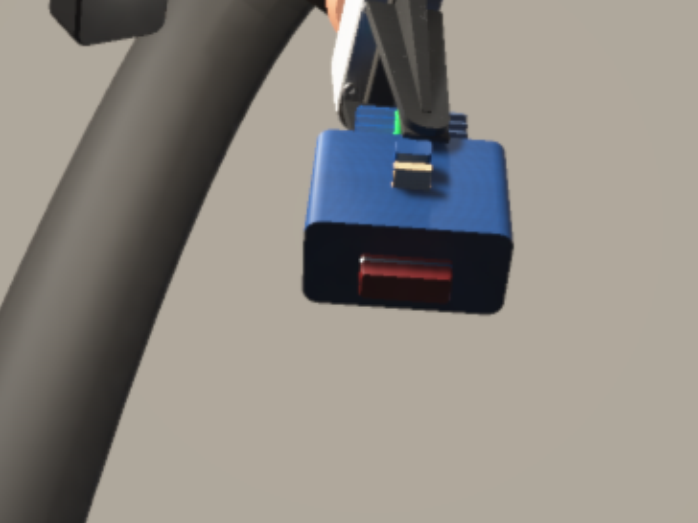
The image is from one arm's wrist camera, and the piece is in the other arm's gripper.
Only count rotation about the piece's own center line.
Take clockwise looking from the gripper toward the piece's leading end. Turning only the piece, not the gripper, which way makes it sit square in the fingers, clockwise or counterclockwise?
counterclockwise

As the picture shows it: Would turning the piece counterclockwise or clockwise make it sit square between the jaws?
clockwise

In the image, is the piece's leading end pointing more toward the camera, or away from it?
toward
